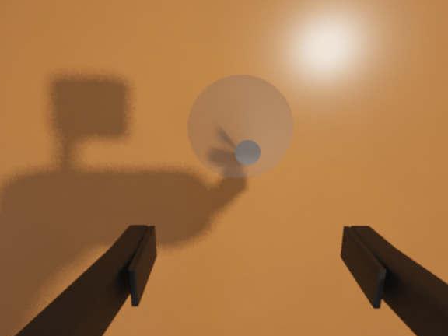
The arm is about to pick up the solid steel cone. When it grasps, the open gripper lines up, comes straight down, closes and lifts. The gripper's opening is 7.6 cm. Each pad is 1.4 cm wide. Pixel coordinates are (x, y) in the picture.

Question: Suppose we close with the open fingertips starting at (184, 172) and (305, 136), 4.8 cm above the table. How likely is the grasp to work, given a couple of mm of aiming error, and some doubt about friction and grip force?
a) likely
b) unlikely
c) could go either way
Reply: c
